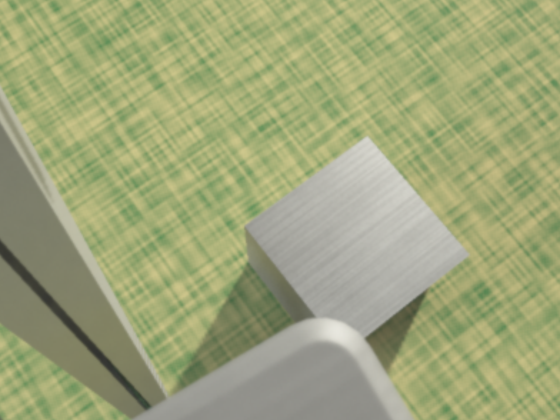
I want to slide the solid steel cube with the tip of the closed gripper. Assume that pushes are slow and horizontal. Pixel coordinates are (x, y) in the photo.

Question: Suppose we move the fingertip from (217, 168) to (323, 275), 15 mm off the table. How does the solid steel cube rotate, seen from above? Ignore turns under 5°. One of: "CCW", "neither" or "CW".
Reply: CCW
